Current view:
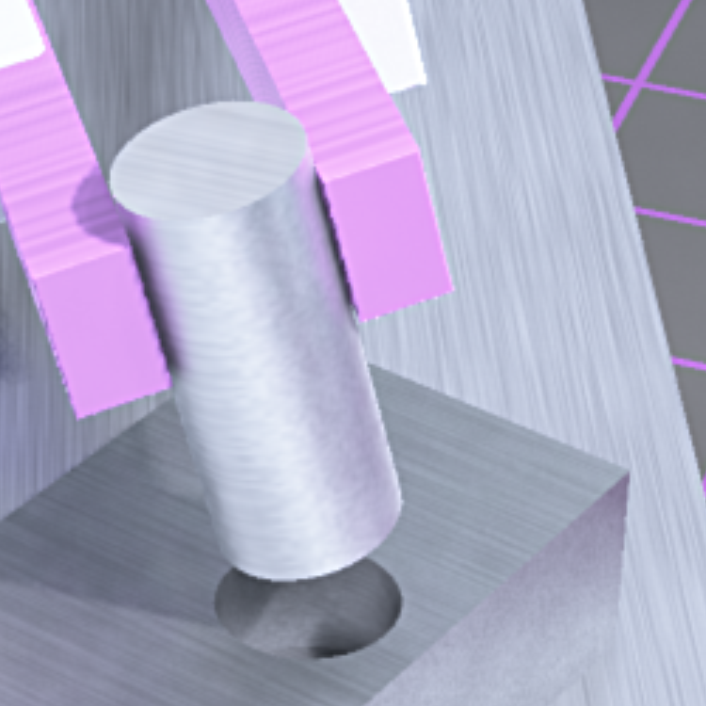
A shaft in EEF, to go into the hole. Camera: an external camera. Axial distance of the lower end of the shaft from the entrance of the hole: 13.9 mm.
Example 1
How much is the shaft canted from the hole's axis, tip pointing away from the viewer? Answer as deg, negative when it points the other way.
4
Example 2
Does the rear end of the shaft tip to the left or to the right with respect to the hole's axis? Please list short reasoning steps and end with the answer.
Tip at [309, 516]
50 mm back along its center line: [229, 232]
If it were straight, that would be at [320, 210]
The difference has a component of 90.2 px to the left
At about 7.6 px/mm, that's 90.2 / 7.6 = 11.9 mm
Its rear end leans asin(11.9 / 50) = 14° that way, so its tip points to the right
=> Left
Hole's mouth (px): [308, 600]
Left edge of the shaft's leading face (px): [217, 531]
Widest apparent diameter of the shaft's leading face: 189 px
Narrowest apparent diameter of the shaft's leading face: 117 px
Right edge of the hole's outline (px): [402, 602]
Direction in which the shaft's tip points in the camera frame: [0.14, 0.82, 0.56]
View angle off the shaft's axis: 51°
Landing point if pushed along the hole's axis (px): [306, 596]
